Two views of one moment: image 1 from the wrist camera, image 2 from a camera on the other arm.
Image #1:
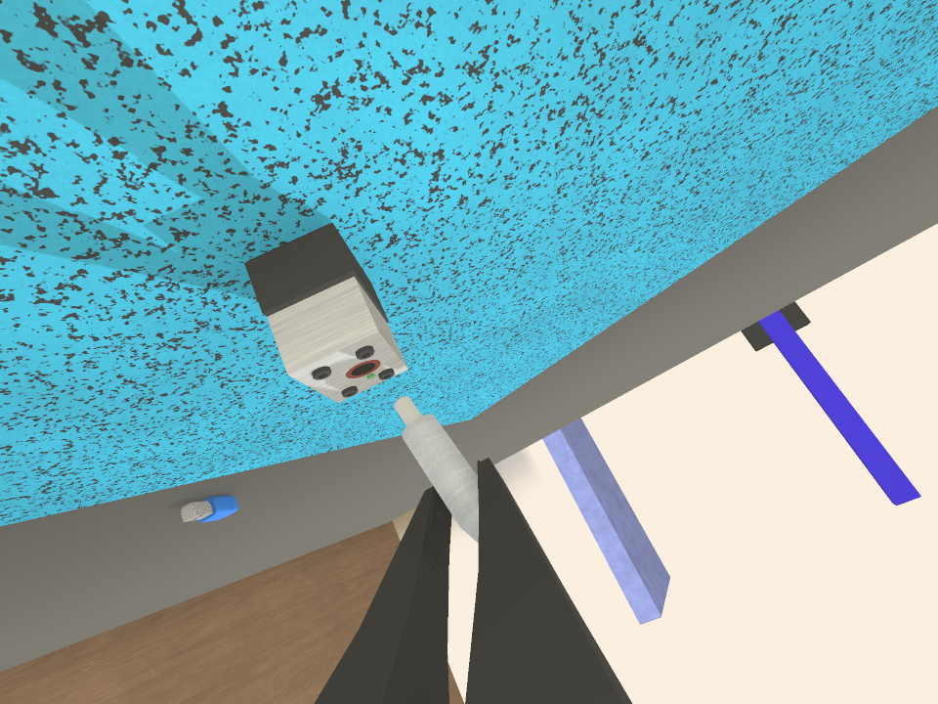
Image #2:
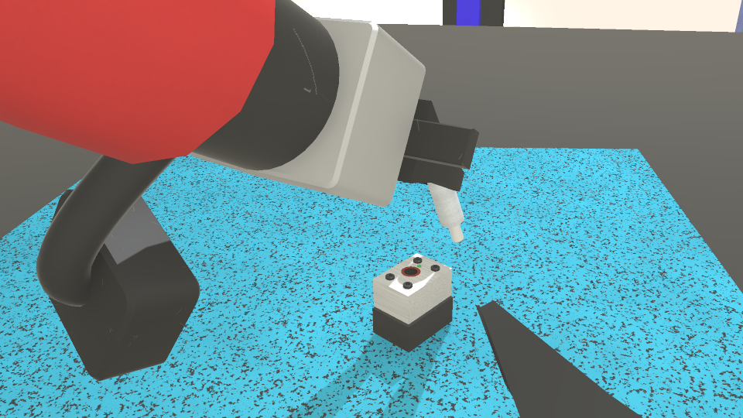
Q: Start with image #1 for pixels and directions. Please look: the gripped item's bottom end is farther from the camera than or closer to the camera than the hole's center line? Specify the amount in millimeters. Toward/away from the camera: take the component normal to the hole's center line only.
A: 34.9 mm farther

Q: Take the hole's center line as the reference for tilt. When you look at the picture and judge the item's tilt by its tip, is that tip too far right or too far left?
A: The tip is too far left.

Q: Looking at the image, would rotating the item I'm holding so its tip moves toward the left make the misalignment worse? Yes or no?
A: Yes

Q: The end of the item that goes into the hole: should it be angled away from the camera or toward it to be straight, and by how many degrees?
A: Toward the camera, 14°

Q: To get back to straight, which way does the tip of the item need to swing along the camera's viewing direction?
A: Toward the camera
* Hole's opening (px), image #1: (363, 369)
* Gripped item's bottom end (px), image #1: (400, 400)
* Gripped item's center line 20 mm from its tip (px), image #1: (434, 450)
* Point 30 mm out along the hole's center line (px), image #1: (413, 489)
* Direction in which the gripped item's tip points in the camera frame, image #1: [-0.56, -0.67, 0.49]
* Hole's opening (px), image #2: (410, 271)
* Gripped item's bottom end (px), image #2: (458, 240)
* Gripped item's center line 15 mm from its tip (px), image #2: (450, 213)
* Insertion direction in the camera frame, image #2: [0.03, 0.90, 0.44]
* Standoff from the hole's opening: 0.7 mm
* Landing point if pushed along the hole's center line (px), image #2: (458, 241)
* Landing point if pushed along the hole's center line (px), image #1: (399, 398)
